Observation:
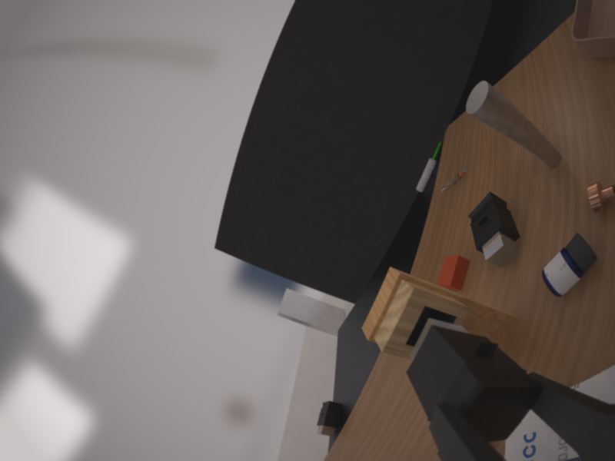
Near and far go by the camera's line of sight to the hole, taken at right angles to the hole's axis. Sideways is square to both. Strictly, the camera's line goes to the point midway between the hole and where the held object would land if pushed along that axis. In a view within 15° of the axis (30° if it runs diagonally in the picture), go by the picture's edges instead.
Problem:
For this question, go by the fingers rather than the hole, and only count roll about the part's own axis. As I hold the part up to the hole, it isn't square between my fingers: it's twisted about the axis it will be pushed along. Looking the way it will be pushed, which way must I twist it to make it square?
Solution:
Counterclockwise
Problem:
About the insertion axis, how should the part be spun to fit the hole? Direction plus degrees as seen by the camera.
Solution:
CW 3.2°
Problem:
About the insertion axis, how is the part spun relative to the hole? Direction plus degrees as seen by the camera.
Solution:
CCW 3.2°
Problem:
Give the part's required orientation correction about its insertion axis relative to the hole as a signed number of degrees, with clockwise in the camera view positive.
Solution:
3.2°
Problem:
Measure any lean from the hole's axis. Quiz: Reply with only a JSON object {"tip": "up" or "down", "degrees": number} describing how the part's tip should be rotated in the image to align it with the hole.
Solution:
{"tip": "down", "degrees": 3.3}
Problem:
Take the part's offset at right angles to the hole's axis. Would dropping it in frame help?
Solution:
No
